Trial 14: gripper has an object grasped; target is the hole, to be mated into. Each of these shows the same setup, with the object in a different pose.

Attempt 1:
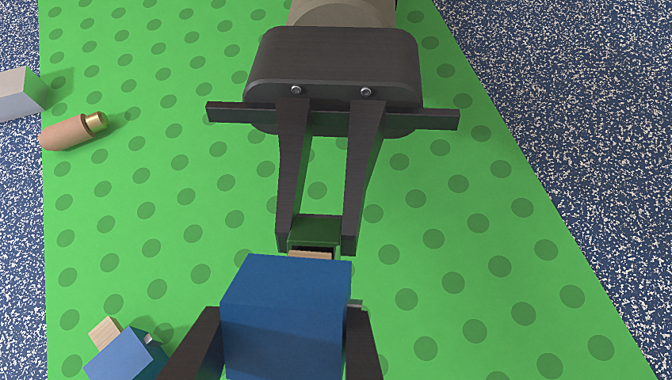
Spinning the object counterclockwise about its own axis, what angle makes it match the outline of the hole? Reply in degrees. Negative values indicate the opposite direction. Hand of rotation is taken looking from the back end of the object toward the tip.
0

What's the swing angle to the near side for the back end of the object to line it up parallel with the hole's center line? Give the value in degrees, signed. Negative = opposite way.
+1
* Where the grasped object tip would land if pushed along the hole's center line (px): (312, 251)
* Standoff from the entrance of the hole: 7.0 mm

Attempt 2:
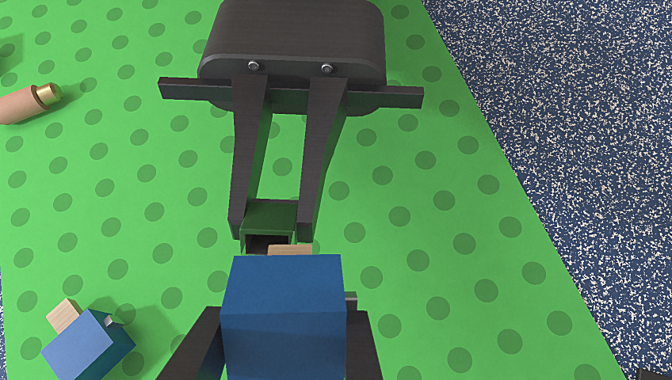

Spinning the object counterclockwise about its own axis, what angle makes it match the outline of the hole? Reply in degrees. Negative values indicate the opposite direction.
-1
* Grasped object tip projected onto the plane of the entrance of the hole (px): (291, 248)
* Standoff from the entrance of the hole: 3.6 mm
